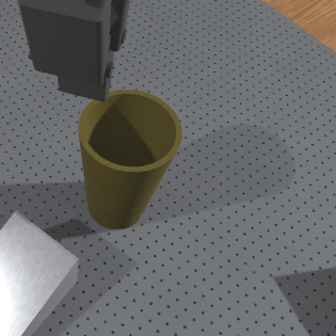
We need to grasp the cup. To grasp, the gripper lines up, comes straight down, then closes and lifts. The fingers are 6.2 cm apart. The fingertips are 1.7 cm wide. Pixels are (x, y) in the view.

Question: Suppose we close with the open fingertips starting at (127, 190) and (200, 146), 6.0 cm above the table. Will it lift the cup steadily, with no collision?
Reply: No.
